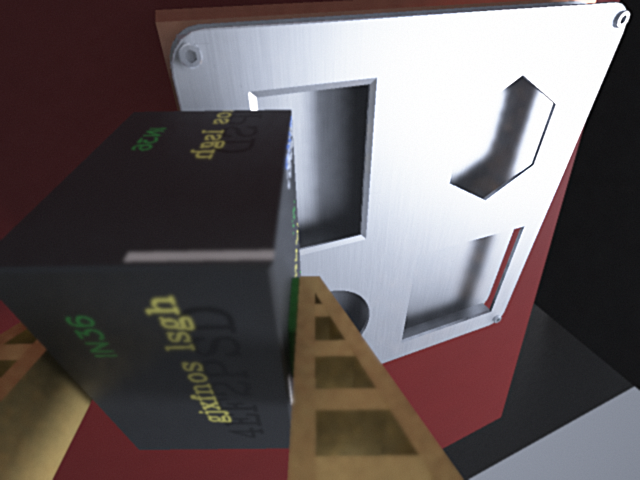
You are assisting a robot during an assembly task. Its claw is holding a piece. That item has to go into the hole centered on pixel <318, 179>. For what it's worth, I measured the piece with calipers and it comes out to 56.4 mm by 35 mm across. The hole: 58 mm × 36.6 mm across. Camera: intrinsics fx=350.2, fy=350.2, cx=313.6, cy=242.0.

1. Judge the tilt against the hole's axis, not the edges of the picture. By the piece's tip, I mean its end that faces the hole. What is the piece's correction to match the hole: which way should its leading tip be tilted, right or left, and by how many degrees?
Left, 20 degrees

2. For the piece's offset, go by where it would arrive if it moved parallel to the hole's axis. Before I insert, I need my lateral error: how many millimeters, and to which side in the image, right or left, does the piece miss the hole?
32.1 mm, left

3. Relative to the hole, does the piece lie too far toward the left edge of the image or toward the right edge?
It lies too far toward the left edge.

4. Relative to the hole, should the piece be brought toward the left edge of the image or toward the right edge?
It should be brought toward the right edge.

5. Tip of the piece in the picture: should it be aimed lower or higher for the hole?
lower

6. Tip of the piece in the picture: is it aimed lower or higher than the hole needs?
higher

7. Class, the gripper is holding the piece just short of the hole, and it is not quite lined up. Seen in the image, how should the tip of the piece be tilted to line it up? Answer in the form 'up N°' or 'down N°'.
down 5°
